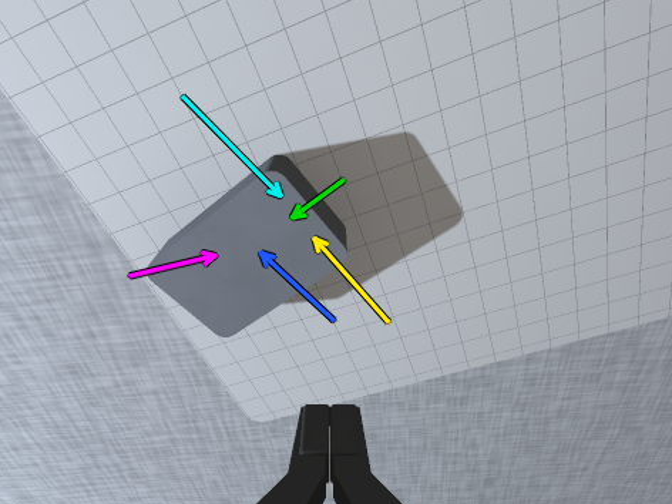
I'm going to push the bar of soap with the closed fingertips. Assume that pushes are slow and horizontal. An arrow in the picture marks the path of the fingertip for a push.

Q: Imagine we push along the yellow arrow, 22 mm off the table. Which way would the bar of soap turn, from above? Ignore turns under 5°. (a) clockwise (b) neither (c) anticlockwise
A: c
